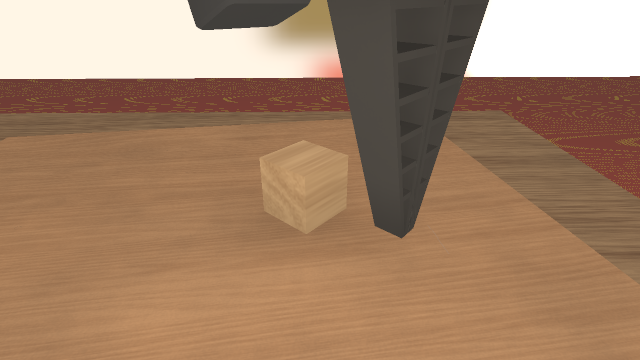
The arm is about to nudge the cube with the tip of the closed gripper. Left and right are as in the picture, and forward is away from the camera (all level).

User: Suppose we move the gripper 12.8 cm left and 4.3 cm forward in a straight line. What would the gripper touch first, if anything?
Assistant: The cube
